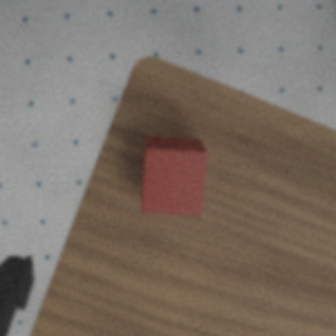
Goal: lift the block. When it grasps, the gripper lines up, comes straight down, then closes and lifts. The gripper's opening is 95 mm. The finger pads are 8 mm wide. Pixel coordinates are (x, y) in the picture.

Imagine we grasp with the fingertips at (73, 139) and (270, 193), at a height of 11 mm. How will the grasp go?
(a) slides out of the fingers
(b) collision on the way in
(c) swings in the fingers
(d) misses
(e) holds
e
